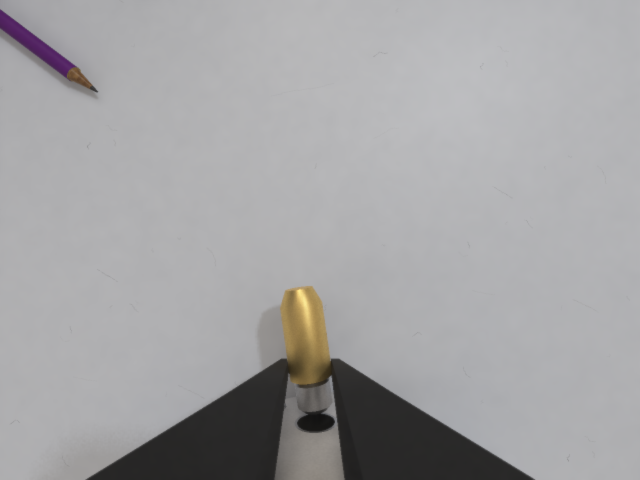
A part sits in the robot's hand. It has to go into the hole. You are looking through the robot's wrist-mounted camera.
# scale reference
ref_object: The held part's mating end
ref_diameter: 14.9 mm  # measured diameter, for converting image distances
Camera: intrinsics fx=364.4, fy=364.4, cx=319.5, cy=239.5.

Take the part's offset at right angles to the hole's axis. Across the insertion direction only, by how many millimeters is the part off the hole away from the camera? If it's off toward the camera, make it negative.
+5.5 mm
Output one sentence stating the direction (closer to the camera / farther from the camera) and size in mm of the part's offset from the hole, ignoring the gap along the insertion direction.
The part is 5.5 mm farther from the camera.
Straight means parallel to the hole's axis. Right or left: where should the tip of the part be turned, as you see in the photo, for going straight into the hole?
left
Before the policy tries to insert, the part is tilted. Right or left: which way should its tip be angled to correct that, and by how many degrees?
Left, 6 degrees
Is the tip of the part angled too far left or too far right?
Too far right
